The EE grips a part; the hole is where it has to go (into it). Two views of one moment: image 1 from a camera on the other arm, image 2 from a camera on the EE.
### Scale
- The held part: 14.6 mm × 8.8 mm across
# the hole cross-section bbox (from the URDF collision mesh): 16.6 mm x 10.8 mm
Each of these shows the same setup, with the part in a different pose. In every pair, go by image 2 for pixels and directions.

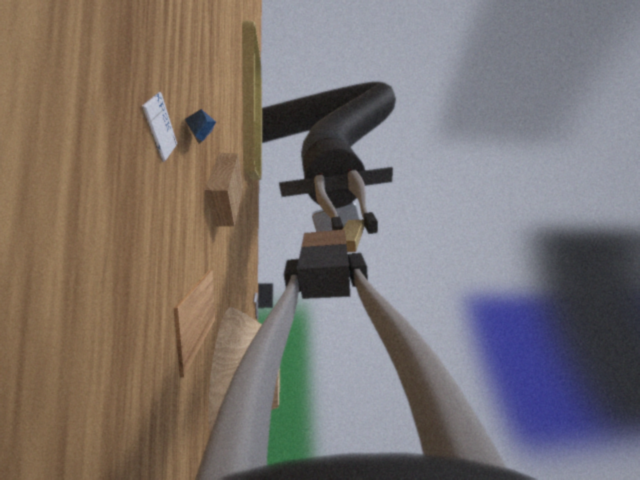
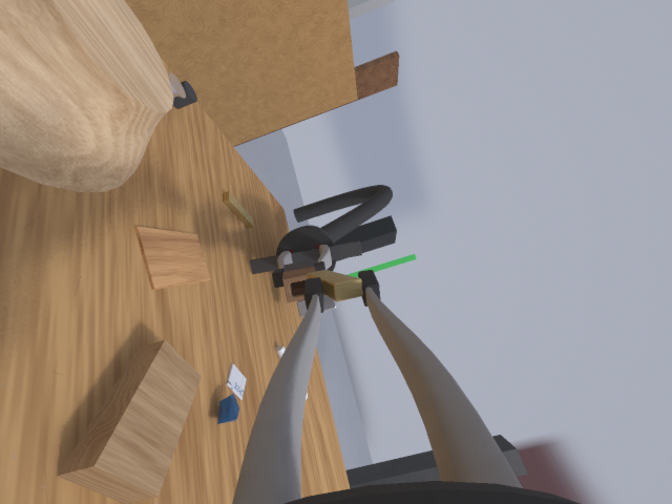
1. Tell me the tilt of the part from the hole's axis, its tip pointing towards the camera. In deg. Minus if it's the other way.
-10.3

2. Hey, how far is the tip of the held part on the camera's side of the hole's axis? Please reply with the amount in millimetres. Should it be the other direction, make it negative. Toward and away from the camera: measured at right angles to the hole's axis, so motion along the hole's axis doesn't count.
10
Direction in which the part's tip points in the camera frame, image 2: [-0.30, -0.01, 0.95]

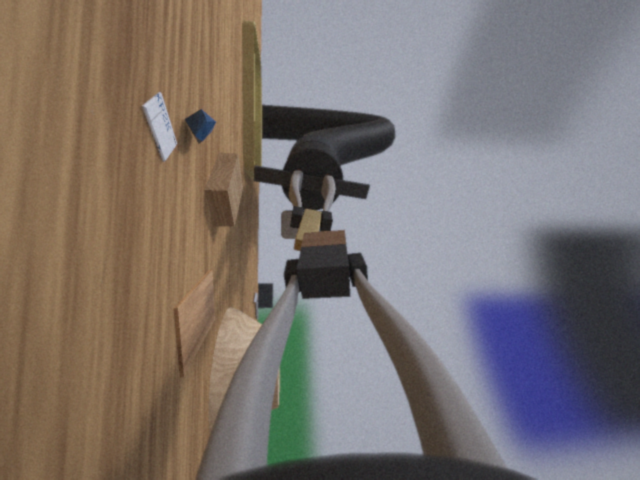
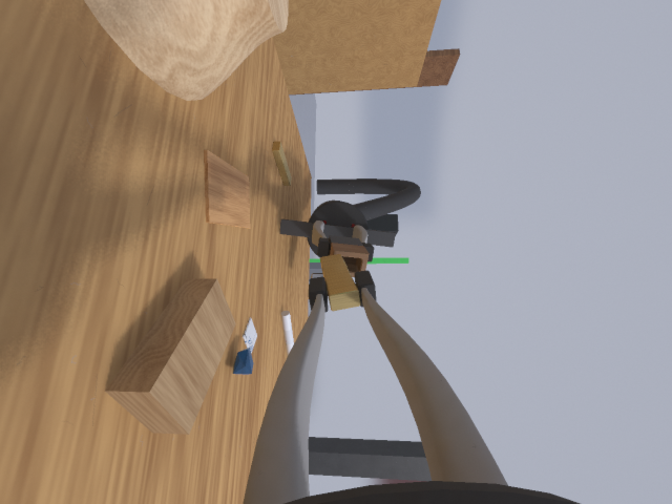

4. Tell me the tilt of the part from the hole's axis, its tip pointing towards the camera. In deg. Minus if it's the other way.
-1.3

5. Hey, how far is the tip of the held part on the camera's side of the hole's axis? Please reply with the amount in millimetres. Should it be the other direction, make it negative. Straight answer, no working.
8
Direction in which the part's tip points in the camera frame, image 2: [-0.11, -0.29, 0.95]
